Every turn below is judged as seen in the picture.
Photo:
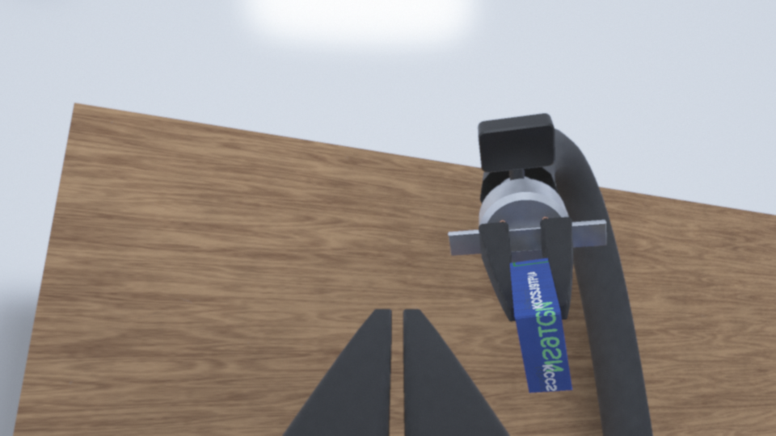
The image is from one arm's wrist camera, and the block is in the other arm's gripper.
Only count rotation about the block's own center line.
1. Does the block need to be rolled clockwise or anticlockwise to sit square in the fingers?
Clockwise
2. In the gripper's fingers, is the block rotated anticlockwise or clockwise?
Anticlockwise
